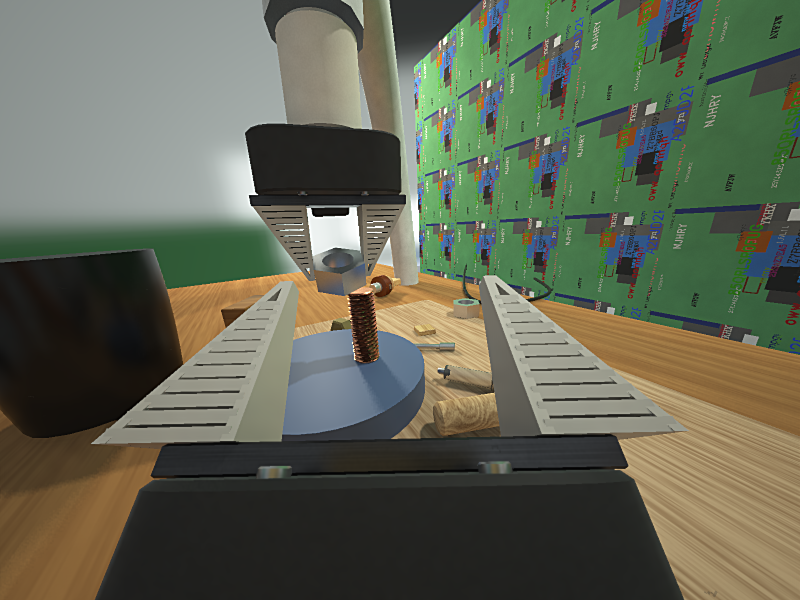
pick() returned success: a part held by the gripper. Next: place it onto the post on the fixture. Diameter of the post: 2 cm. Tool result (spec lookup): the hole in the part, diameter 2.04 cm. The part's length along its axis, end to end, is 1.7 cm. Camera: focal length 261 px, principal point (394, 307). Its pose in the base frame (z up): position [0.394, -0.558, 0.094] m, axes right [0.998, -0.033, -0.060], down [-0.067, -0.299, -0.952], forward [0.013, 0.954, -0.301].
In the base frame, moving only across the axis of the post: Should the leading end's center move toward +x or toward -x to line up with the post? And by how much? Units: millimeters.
12.2 mm +x
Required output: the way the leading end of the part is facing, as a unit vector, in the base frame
[-0.05, 0.36, -0.93]
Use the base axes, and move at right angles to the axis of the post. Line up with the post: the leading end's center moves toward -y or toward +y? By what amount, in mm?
Unclear from this view: somewhere between 0.0 mm and 13.0 mm +y. A closer look or another angle would help.
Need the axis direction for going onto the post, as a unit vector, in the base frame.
[0.00, 0.00, -1.00]
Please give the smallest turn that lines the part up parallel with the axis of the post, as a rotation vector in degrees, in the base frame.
[-21, -3, 0]
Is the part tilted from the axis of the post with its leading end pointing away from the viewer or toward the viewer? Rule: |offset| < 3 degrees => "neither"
away
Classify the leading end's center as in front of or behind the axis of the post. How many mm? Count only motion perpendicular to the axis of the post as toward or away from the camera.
Can't tell exactly from this view: probably between 10.0 mm in front and 4.0 mm behind. A closer look or another angle would help.
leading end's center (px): (341, 281)
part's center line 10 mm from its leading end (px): (339, 268)
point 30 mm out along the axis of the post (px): (355, 247)
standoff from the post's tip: 8.1 mm
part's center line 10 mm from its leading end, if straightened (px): (339, 267)
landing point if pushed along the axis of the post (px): (342, 292)
